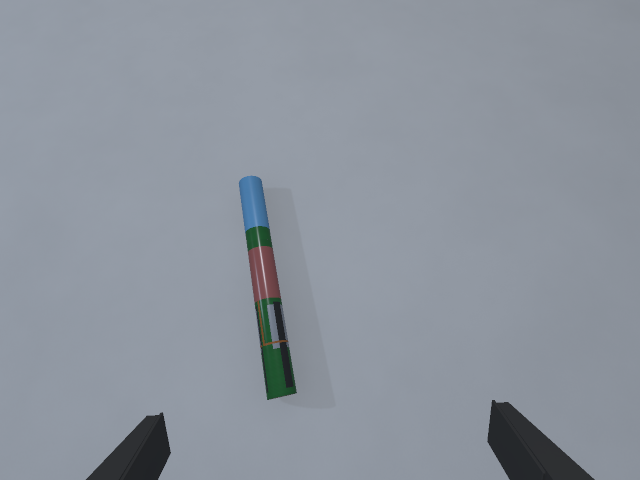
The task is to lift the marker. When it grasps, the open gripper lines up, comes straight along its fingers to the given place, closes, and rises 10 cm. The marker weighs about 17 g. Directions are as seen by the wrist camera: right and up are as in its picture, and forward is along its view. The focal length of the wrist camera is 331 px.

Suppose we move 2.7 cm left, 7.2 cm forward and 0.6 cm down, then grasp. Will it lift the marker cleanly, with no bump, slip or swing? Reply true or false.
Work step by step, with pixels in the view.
Open fingertips: [179, 365] and [370, 358]
Their height above the table: 1.5 cm
Way in: clear.
The fingers overlap it by 0.8 cm from their tips.
Width at the pads: 1.4 cm
Once gripped, the pads press on it about 15° from head-on.
Weight: about 17 g
Center of mass: [263, 274]
The pads can hold that.
Answer: true
